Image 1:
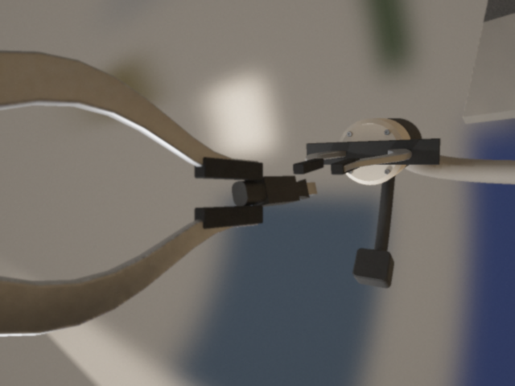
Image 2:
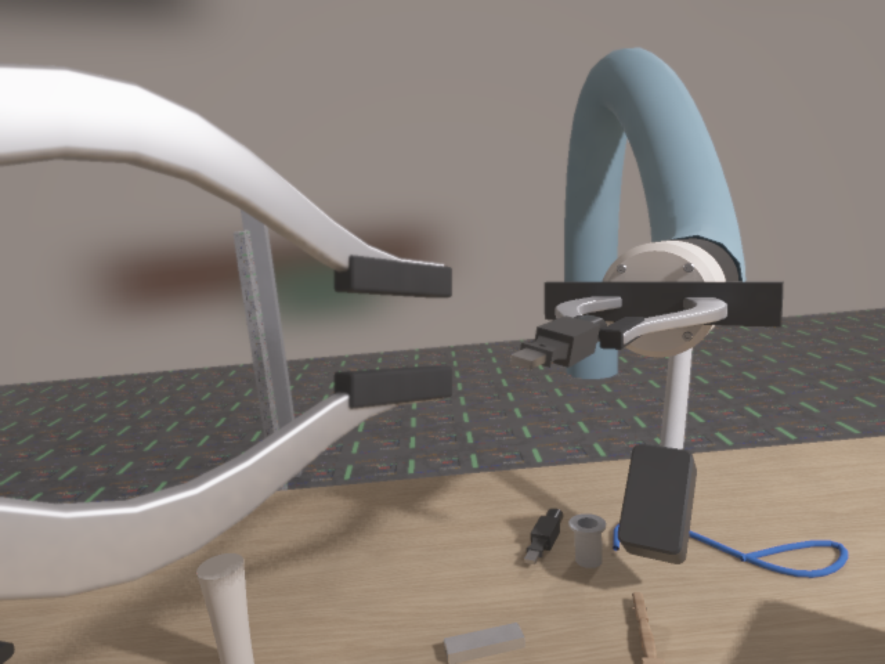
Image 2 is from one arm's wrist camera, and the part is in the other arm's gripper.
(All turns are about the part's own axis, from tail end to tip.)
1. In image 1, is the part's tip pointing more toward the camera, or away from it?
away
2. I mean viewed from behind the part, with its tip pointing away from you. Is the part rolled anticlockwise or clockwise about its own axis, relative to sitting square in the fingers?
anticlockwise
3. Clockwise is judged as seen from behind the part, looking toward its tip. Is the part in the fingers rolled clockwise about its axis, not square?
no
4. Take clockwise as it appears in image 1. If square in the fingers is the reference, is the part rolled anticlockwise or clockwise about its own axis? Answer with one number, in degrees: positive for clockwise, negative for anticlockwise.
-12
